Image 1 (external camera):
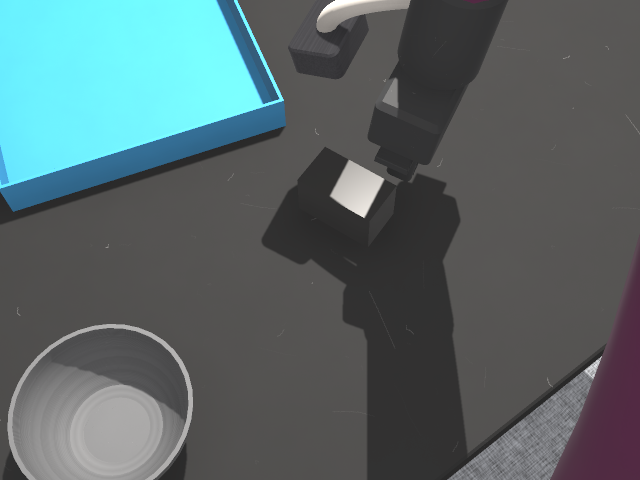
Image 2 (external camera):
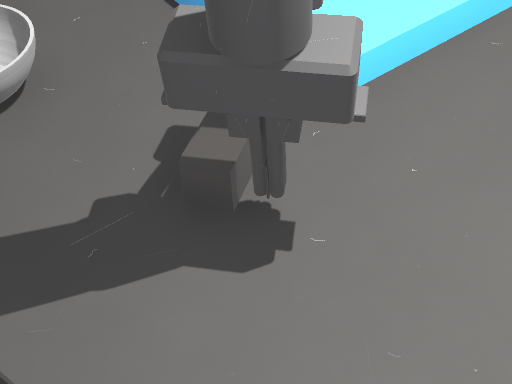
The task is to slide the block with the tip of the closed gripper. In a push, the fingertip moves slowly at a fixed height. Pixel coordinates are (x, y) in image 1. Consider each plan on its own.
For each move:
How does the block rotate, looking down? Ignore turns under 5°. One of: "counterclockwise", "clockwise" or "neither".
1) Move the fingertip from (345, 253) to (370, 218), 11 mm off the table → counterclockwise
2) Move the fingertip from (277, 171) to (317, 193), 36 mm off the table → counterclockwise
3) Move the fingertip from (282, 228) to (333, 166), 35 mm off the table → clockwise
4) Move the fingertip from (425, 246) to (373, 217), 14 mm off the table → neither
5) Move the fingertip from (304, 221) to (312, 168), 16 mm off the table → clockwise
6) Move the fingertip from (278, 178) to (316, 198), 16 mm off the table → counterclockwise
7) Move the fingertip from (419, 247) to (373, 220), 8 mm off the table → neither
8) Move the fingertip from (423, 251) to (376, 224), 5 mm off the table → neither
